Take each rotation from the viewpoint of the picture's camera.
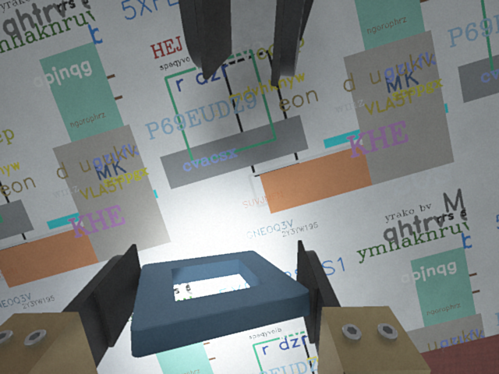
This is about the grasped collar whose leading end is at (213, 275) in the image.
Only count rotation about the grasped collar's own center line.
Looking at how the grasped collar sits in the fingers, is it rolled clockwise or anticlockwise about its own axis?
anticlockwise
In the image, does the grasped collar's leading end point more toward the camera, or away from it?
toward
